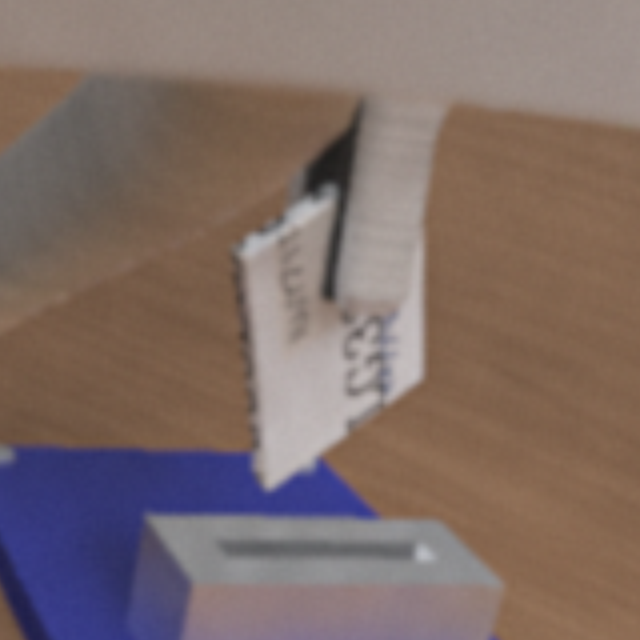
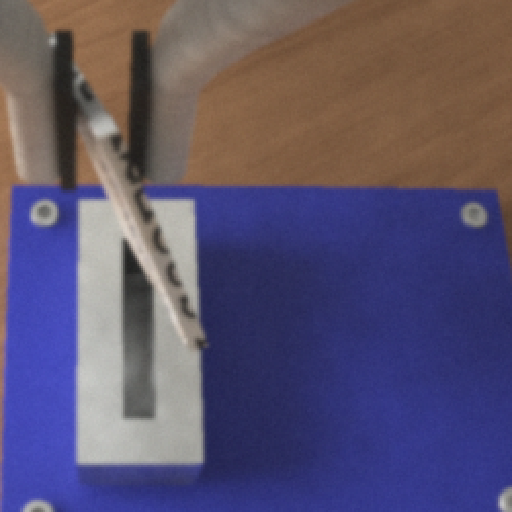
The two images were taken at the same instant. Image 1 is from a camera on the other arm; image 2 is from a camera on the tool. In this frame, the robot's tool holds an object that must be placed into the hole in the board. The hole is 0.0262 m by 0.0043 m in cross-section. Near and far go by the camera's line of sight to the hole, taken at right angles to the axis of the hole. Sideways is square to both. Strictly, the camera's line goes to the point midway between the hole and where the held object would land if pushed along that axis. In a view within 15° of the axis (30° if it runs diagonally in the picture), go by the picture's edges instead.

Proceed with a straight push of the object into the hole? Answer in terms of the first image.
Not yet. Swing the object's rear end 9° right and 28° away from the camera, pivoting on its leading end. Twist it 22° clockwise, as seen from its rear end. Move the object 1 mm right and 3 mm toward the camera. Then push it straight in.

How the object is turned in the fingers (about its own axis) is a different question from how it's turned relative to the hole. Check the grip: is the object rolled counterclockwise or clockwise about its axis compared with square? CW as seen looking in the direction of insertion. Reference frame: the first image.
counterclockwise
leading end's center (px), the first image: (341, 428)
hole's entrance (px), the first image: (327, 549)
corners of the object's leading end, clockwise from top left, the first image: (255, 481), (409, 369), (422, 378), (268, 491)
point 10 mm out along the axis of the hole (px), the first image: (345, 466)
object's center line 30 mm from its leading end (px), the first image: (329, 210)
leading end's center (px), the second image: (164, 288)
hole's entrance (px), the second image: (138, 325)
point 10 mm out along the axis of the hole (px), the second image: (140, 297)
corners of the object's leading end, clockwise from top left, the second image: (126, 238), (141, 231), (208, 346), (192, 354)
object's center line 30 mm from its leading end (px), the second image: (80, 94)
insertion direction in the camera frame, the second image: [0.00, 0.41, 0.91]
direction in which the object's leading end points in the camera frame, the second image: [0.33, 0.69, 0.64]
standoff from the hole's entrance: 13 mm
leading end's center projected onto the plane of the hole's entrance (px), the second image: (159, 326)
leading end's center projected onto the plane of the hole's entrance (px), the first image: (318, 538)
